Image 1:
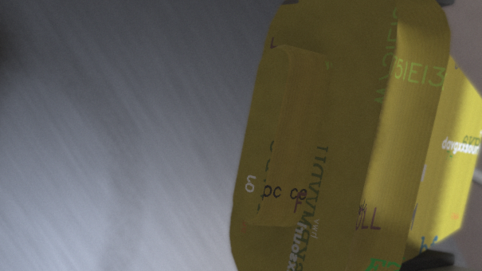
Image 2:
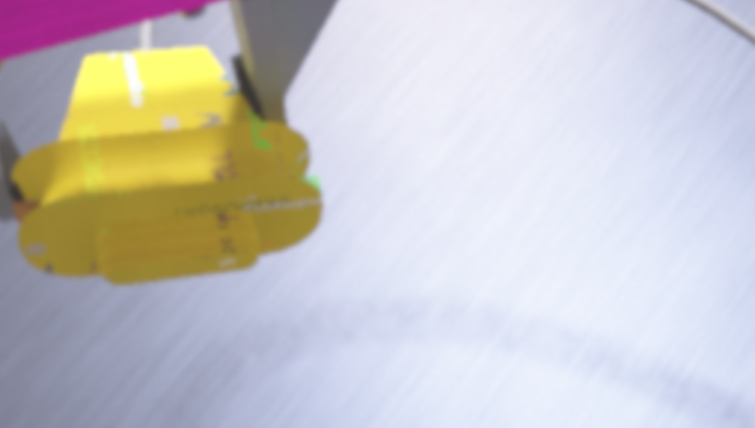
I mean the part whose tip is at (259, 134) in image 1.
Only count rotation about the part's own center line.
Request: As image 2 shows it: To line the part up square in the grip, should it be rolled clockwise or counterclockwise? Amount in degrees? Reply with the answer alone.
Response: 9° counterclockwise

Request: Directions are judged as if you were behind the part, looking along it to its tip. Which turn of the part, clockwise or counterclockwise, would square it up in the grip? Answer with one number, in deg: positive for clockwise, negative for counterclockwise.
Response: 9

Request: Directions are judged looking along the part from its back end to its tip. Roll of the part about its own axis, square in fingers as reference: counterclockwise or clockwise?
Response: counterclockwise

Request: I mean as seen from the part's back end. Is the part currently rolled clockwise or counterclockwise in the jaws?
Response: counterclockwise
